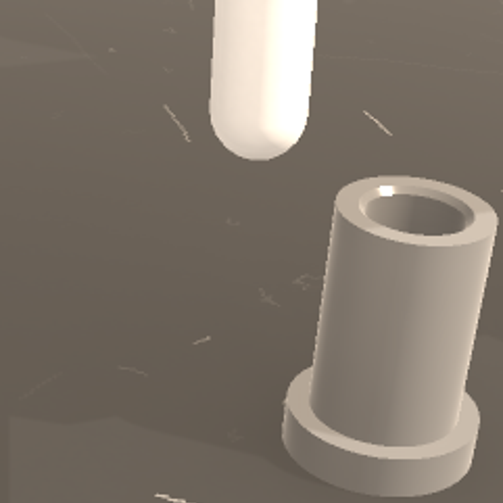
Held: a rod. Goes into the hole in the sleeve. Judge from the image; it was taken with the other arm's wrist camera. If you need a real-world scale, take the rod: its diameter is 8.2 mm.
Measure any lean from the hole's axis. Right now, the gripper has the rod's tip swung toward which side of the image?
Right

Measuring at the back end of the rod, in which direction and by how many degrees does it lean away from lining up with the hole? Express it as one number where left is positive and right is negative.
+2.1°

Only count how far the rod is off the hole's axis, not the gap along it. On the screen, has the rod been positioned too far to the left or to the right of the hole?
It has been positioned too far to the left.

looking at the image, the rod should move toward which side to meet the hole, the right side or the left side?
the right side
